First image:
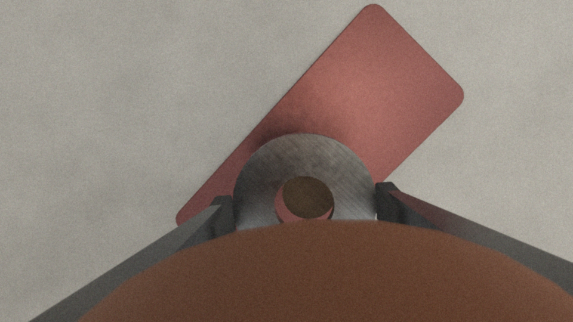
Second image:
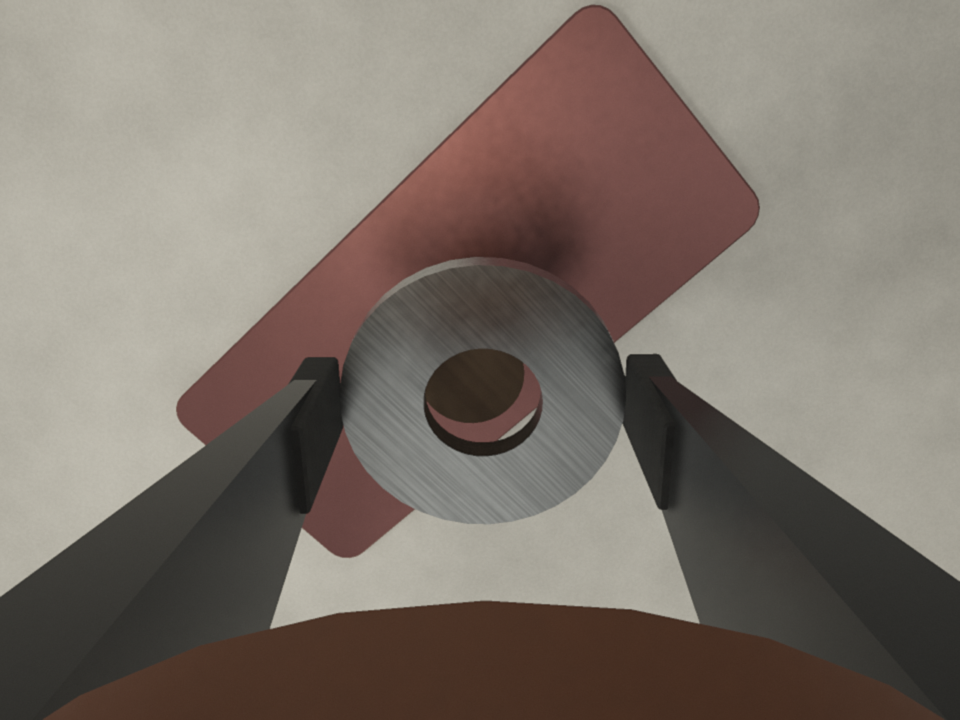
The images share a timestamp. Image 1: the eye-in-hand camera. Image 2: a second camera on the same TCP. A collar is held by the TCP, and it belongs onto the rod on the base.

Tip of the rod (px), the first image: (309, 193)
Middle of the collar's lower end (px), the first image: (303, 201)
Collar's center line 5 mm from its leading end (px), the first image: (304, 204)
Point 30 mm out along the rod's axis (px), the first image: (312, 218)
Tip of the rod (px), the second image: (470, 374)
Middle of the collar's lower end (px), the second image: (482, 391)
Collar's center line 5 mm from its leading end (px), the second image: (483, 401)
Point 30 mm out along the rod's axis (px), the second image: (469, 433)
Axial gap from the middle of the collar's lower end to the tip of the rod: 9.9 mm
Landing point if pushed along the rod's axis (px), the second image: (482, 374)
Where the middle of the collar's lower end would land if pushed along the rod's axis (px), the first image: (303, 194)
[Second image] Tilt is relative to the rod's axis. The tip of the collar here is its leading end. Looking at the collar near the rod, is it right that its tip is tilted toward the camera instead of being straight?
Yes
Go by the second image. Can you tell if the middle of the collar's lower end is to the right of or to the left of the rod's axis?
Right
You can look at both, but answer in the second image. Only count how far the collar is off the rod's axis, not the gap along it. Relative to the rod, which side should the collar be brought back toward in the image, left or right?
Left
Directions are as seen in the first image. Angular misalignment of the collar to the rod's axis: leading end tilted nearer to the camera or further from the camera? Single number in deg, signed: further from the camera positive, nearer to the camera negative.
3
